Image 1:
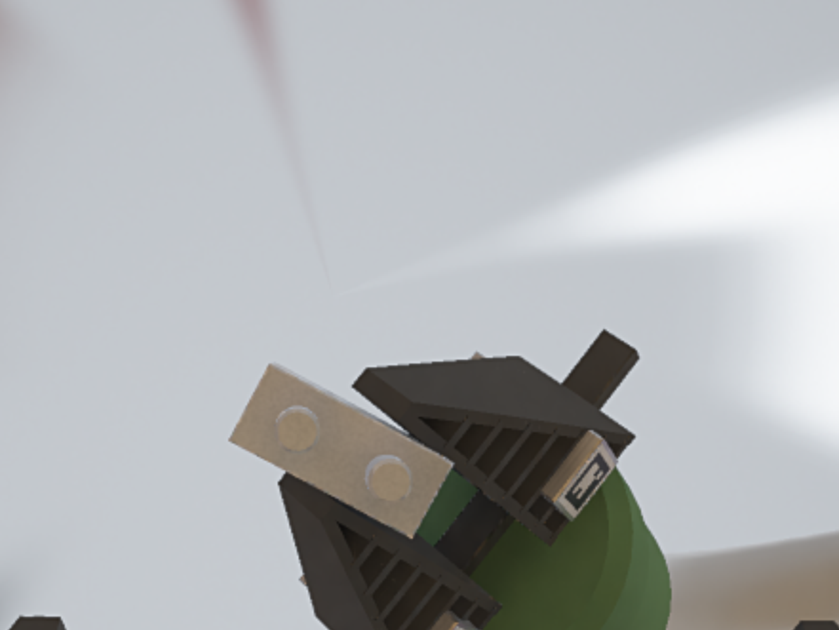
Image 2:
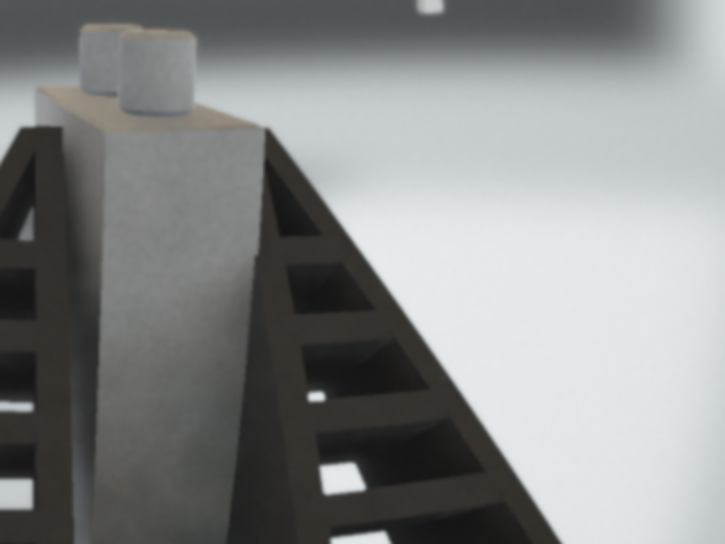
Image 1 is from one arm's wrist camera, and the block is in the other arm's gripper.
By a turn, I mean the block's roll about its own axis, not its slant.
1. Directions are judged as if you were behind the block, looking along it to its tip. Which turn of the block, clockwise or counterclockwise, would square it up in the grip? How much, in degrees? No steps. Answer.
9° counterclockwise
